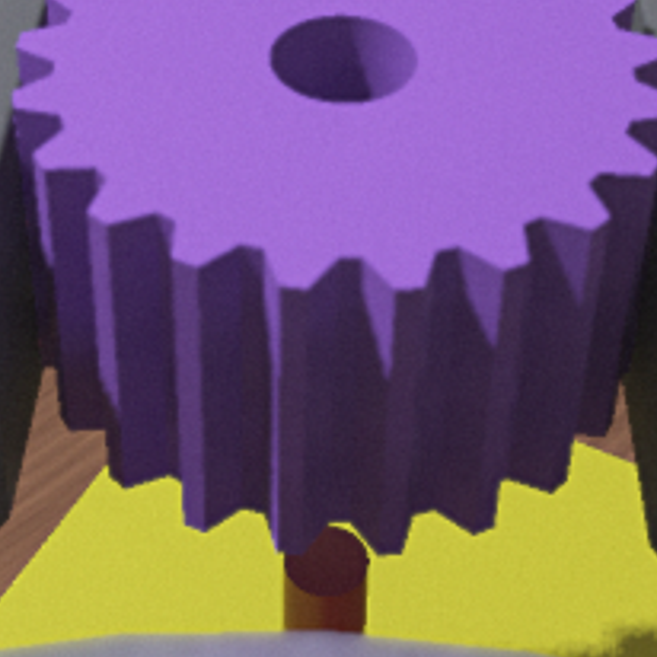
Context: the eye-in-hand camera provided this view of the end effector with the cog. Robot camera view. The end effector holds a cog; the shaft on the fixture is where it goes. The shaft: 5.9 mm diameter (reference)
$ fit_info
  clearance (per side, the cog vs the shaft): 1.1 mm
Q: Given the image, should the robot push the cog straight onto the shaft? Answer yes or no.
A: Yes. It's lined up and straight, so guide it straight on.
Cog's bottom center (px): (334, 313)
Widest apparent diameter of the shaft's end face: 86 px
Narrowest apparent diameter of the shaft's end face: 72 px
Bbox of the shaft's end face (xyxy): [283, 525, 369, 596]
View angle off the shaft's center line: 37.1°
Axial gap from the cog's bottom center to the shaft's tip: 0.0234 m
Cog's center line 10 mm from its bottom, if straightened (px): (338, 188)
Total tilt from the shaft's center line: 0.2°
